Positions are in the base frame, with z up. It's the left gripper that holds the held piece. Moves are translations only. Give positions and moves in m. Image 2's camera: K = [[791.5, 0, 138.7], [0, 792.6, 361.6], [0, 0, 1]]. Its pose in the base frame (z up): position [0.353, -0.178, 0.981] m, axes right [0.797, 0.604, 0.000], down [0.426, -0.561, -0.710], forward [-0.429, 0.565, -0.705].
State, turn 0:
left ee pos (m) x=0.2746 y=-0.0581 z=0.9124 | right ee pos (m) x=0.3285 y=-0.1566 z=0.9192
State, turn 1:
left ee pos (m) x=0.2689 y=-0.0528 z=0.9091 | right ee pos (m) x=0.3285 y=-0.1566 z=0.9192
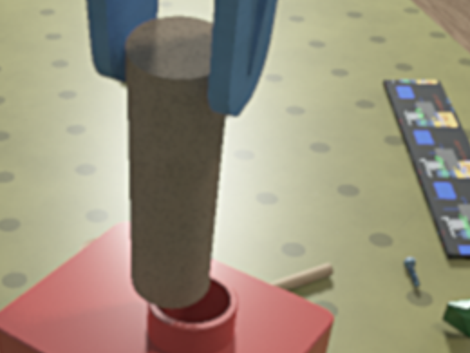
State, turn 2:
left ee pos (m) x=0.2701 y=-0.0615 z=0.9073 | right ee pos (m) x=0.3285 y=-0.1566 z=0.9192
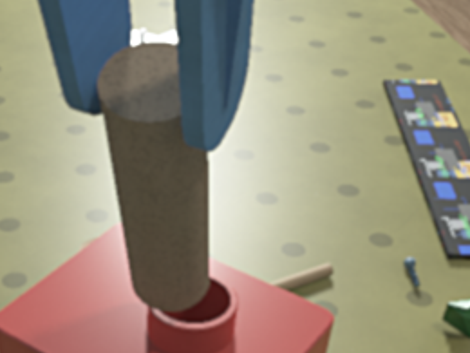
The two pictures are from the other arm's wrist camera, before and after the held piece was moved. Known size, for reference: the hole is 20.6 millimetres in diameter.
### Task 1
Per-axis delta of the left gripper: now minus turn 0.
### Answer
x=-0.0045 y=-0.0034 z=-0.0051
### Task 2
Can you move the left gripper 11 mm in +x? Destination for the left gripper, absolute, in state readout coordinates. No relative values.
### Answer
x=0.2811 y=-0.0615 z=0.9073
